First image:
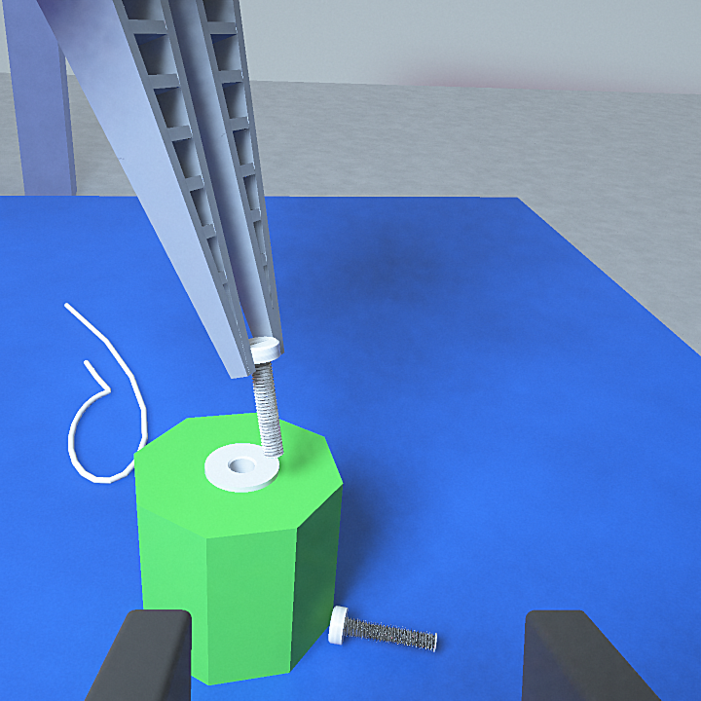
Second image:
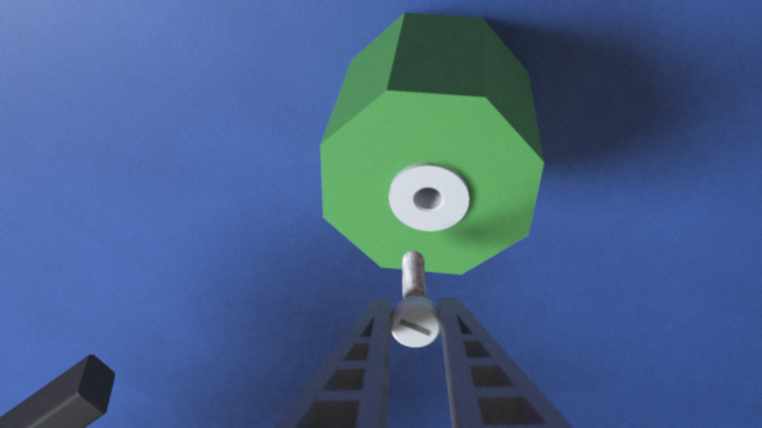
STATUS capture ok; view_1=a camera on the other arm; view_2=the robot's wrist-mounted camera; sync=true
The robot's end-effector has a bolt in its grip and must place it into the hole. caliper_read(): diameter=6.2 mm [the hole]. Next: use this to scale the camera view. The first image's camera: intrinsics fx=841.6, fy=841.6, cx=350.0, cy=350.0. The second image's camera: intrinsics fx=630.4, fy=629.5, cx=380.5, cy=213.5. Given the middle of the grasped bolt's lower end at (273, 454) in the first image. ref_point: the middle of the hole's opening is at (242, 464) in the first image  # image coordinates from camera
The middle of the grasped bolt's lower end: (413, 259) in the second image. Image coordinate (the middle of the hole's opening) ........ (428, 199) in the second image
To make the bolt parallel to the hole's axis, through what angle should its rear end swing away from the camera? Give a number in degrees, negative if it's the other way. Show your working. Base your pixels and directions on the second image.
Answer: If it were straight, the bolt would be seen about 41° from end-on
It's seen about 27° from end-on
Its rear end leans 41 - 27 = 14° toward the camera, so its tip points away from the camera
Answer: 14
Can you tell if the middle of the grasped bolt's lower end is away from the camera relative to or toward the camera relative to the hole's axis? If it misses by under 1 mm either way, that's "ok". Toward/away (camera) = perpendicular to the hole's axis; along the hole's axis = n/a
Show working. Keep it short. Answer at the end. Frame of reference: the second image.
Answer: The second image: tip at (413, 259), hole at (428, 199)
The first image: tip at (273, 454), hole at (242, 464)
Let g be the gap along the axis, d the offset away from the second image's camera, and s the offset to the right in the second image
s ≈ -2.1 mm
In the second image it looks 13.9 mm out along the axis: 0.58 g + 0.81 d + 0.01 s = 13.9
In the first image it looks 2.3 mm out along the axis: 0.81 g - 0.36 d + 0.47 s = 2.3
Solving: g = 8.9 mm, d = 10.8 mm
Answer: away
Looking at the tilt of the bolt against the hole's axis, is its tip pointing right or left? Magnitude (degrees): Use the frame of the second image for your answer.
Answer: 4° left
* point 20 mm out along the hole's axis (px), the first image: (242, 395)
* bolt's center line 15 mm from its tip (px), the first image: (265, 394)
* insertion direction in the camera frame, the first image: [-0.07, 0.88, 0.47]
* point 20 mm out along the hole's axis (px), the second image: (423, 257)
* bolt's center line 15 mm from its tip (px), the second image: (414, 293)
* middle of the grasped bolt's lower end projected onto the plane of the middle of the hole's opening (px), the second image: (416, 235)
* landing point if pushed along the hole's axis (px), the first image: (272, 484)
